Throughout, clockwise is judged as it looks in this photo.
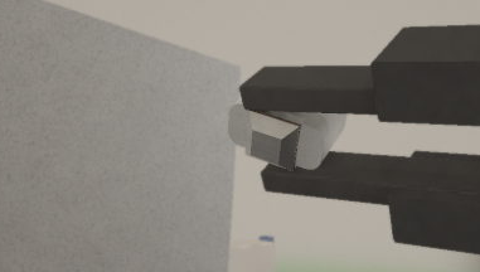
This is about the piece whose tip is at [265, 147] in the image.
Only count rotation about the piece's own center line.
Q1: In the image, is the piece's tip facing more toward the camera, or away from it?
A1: toward

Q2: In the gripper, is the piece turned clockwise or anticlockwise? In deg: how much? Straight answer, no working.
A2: 19° clockwise

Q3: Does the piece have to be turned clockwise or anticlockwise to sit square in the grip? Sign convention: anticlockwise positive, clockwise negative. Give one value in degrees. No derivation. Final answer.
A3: 19
